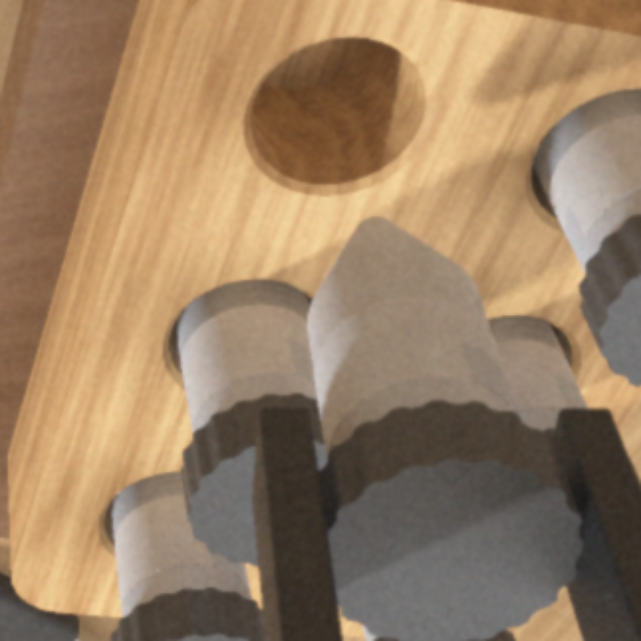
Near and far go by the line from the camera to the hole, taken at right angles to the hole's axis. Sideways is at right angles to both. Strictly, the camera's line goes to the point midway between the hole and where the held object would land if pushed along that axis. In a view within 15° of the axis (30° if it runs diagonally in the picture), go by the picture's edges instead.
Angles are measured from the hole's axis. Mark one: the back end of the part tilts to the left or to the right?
left

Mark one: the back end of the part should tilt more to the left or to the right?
right

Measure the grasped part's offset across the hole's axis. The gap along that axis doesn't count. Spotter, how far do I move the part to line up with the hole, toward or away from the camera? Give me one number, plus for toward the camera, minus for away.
+7.6 mm

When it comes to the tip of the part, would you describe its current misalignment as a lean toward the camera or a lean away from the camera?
Away

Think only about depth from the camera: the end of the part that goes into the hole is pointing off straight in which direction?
Away from the camera
